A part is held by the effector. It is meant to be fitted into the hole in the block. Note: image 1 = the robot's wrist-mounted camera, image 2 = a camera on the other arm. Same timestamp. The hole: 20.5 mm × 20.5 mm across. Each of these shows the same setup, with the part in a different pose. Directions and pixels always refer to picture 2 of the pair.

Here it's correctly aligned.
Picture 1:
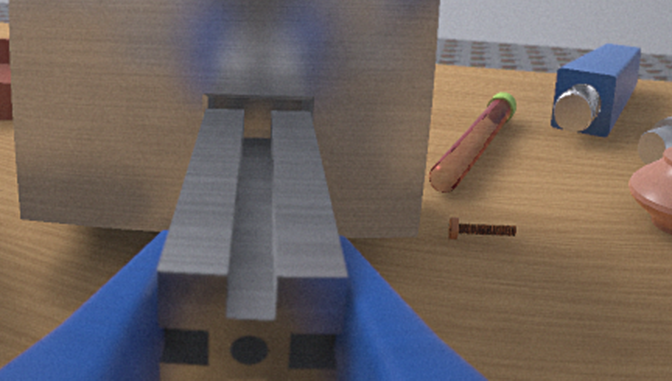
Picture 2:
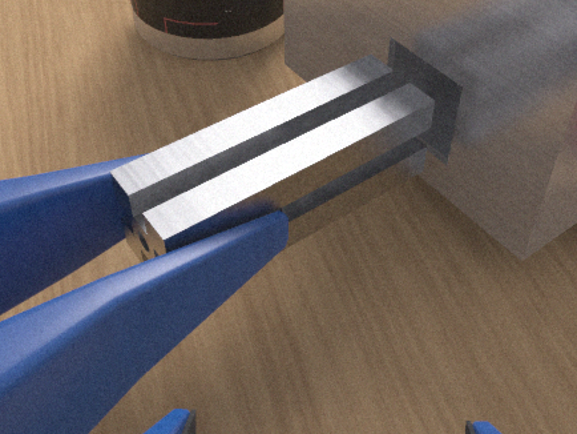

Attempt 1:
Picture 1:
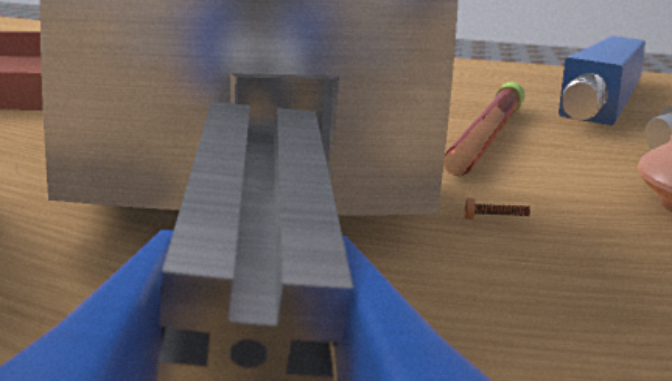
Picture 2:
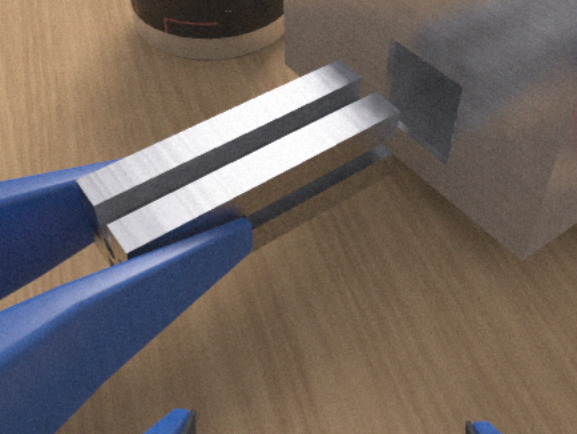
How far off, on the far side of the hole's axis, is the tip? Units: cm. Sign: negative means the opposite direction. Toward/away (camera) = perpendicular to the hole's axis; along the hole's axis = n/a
0.51
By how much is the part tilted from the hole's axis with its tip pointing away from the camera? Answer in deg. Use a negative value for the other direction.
-1
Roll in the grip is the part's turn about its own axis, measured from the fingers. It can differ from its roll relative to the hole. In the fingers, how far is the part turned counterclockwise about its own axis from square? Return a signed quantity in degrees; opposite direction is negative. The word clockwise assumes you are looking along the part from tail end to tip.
-4
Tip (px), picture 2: [365, 117]
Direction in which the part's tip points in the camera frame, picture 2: [0.80, -0.42, 0.43]
